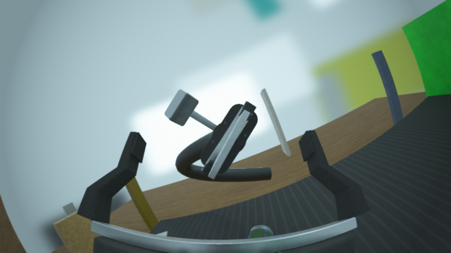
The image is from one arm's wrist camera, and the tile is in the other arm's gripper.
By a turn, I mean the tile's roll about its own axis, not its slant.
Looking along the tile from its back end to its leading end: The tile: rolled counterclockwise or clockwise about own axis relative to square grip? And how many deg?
4 degrees clockwise

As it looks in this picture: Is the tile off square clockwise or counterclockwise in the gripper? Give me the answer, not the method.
Counterclockwise

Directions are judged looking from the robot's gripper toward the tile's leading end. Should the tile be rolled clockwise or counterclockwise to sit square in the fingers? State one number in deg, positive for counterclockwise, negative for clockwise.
+4

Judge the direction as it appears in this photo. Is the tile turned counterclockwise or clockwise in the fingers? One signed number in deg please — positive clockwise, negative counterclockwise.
-4
